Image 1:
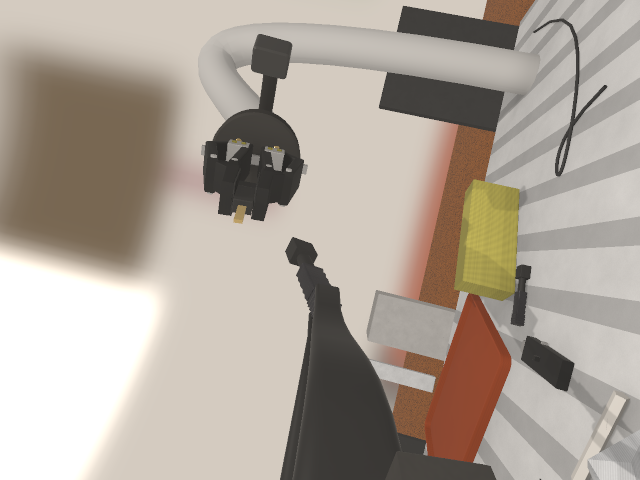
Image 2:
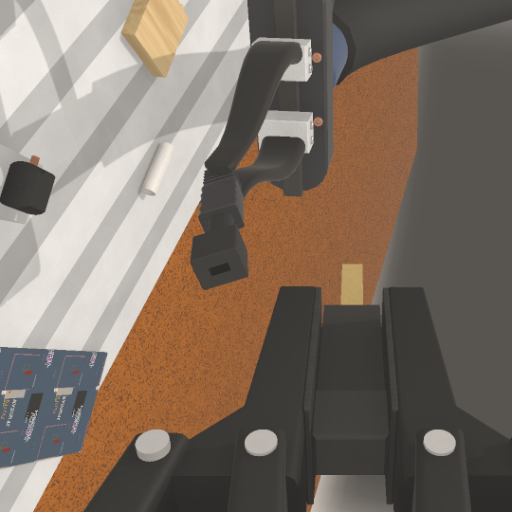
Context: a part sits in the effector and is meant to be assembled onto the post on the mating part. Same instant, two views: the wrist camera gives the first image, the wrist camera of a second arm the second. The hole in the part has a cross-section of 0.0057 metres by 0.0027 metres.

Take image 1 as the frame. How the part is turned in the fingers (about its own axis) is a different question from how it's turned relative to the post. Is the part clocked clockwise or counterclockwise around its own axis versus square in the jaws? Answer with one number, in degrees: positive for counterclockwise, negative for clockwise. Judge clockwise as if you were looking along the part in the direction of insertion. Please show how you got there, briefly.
Across its leading end, its midline runs from (294, 255) to (302, 240)
Square in the fingers, that would run from (297, 255) to (300, 239)
So it's rolled about 15° clockwise
Final answer: -15
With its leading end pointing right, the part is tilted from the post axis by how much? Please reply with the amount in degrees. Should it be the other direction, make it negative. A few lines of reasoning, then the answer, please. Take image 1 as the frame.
Leading end at (298, 247)
30 mm back along its center line: (310, 273)
If it were straight, that would be at (300, 273)
The difference has a component of 9.8 px right
At about 1.95 px/mm, that's 9.8 / 1.95 = 5.0 mm
Its rear end leans asin(5.0 / 30) = 10° that way, so its leading end points left
Final answer: -10
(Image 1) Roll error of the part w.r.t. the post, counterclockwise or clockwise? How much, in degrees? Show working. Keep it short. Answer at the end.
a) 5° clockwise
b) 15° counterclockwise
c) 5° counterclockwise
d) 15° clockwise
Across its leading end, its midline runs from (294, 255) to (302, 240)
Matched to the post, that would run from (297, 255) to (300, 239)
So it's rolled about 15° clockwise
Final answer: d
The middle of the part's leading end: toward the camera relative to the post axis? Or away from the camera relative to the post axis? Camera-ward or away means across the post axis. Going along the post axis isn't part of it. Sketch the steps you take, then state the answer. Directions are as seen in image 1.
Image 1: leading end at (298, 247), post at (238, 221)
Image 2: leading end at (219, 269), post at (352, 267)
Let g be the gap along the axis, d the offset away from image 1's camera, and s the offset to the right in image 1
s ≈ 36.0 mm
In image 1 it looks 5.1 mm out along the axis: 0.4 g + 0.9 d - 0.18 s = 5.1
In image 2 it looks -0.8 mm out along the axis: 0.51 g - 0.86 d + 0.06 s = -0.8
Solving: g = 9.1 mm, d = 8.8 mm
Final answer: away
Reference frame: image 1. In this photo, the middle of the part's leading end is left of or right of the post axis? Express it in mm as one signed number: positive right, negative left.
+36.0
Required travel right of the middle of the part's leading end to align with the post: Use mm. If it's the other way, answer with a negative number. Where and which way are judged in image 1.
-36.0
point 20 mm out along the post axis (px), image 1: (233, 235)
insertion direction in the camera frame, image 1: [-0.09, -0.41, 0.91]
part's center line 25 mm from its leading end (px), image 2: (221, 227)
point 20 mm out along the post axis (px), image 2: (352, 232)
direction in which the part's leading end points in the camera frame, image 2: [0.19, 0.50, -0.84]
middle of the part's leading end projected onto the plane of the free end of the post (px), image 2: (212, 287)
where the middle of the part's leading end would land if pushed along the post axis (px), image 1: (298, 240)
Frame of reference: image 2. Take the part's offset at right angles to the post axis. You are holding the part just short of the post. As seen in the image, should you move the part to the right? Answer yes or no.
Yes
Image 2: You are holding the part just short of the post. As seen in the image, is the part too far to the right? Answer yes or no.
No
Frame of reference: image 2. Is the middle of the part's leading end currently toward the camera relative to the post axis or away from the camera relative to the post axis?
away
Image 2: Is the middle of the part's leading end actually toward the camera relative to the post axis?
no
